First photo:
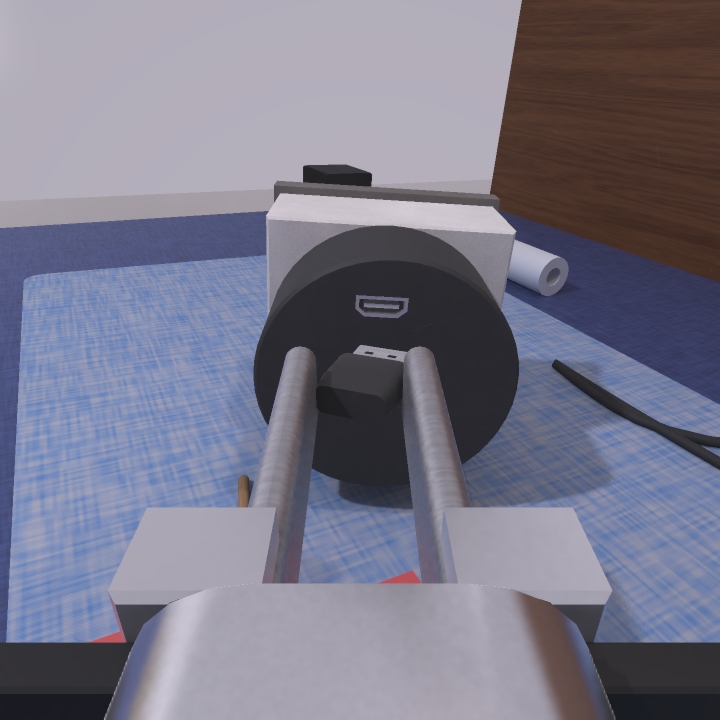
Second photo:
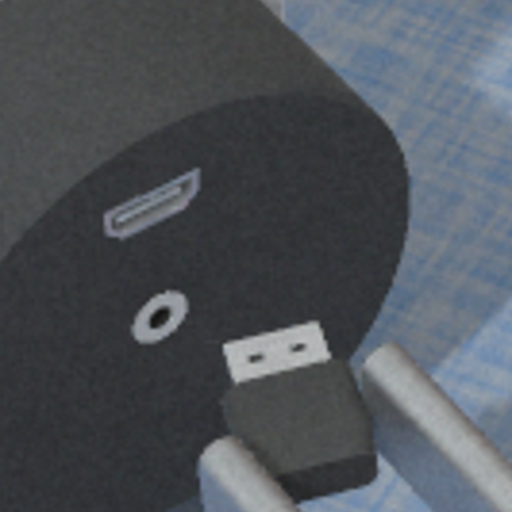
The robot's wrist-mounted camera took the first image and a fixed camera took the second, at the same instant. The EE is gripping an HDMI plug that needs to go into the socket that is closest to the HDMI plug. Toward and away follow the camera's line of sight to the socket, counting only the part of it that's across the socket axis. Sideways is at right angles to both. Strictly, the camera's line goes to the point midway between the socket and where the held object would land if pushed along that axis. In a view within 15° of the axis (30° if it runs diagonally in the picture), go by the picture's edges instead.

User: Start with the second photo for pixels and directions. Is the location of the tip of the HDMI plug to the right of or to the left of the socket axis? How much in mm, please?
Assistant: 0.5 mm left
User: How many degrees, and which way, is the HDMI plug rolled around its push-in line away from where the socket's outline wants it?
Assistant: 4° counterclockwise.
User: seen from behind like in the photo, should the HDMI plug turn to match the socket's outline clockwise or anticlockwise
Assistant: clockwise
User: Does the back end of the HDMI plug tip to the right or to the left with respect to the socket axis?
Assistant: Left
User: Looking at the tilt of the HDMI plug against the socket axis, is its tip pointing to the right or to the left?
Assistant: Right
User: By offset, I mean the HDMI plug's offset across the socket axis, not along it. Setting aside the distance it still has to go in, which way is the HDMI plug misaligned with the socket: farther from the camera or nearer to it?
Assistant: Farther
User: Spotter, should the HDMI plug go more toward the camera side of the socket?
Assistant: Yes
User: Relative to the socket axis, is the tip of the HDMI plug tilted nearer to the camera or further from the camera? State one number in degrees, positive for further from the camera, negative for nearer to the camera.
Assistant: +9
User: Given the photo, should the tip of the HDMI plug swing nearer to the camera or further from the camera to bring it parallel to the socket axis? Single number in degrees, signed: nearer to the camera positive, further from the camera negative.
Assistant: +9
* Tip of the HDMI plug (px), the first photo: (385, 355)
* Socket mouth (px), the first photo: (381, 307)
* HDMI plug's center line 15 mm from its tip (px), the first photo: (366, 381)
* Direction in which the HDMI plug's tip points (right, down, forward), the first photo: [0.34, -0.41, 0.84]
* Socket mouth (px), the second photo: (152, 207)
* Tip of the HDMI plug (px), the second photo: (271, 341)
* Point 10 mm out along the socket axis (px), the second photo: (188, 246)
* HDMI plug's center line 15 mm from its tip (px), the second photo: (297, 418)
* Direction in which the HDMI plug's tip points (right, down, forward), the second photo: [-0.26, -0.67, 0.69]
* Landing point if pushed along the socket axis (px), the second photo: (152, 211)
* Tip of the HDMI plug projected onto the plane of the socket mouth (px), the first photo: (381, 309)
